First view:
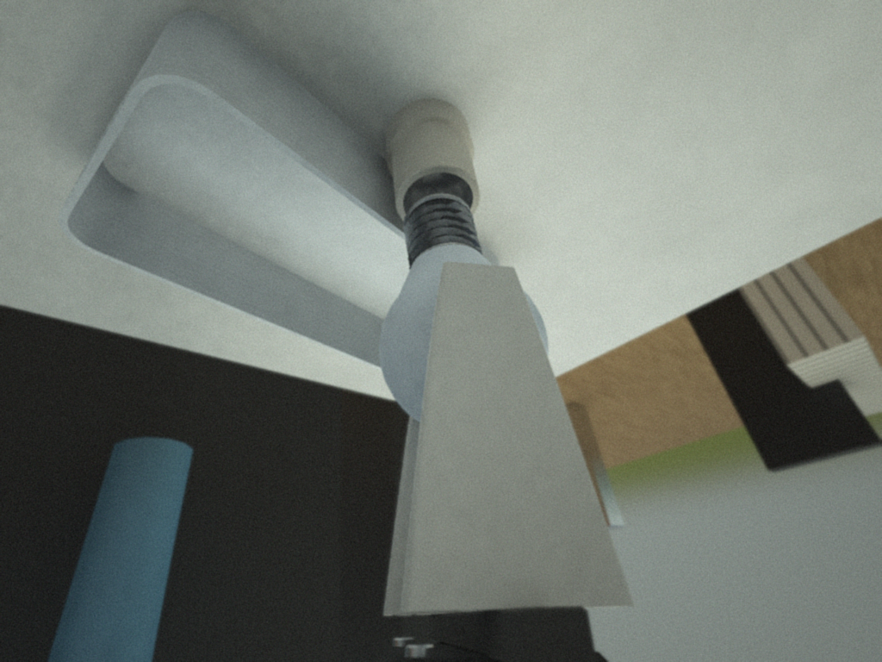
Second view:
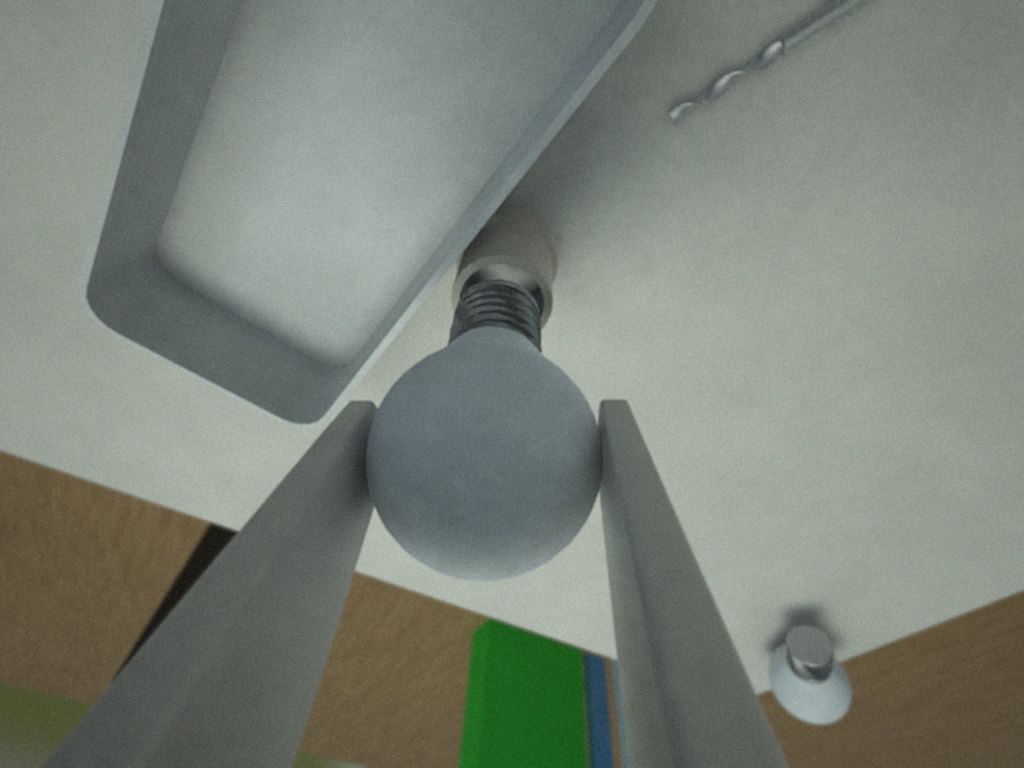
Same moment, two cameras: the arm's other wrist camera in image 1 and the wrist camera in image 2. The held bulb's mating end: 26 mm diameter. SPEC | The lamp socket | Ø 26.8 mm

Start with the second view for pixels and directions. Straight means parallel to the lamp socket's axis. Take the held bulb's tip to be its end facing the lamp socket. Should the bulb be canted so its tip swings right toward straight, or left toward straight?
Right
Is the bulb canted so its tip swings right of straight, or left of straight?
Left
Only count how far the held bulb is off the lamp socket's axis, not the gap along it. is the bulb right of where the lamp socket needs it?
no
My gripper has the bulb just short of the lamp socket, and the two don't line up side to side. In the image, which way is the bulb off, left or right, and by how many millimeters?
Left, 1 mm
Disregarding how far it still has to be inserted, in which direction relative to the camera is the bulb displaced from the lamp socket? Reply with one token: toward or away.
toward
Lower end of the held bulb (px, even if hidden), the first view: (437, 220)
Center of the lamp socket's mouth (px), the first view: (438, 202)
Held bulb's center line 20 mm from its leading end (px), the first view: (445, 259)
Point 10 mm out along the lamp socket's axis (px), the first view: (441, 220)
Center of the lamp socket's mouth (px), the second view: (501, 303)
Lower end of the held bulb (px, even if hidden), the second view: (497, 315)
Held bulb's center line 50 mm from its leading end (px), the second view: (487, 436)
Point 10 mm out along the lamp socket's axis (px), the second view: (499, 320)
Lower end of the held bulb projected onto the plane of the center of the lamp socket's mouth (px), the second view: (499, 300)
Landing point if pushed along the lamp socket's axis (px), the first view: (435, 203)
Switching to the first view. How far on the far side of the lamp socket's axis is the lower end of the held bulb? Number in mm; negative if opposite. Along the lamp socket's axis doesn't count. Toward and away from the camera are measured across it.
0
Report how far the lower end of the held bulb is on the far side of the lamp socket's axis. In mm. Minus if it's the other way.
0
